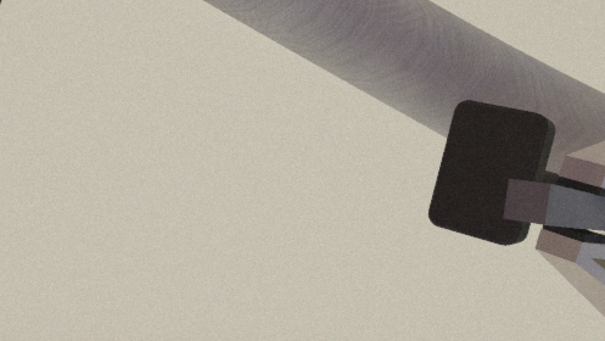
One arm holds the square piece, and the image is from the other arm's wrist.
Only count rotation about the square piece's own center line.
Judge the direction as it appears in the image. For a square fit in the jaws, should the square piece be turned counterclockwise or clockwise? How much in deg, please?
9° clockwise
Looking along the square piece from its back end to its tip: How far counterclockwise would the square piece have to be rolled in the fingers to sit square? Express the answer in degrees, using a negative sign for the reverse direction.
+9
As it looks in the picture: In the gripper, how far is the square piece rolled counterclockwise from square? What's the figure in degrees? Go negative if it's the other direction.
+9
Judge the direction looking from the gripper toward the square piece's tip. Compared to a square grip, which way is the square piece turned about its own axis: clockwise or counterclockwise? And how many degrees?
9° clockwise
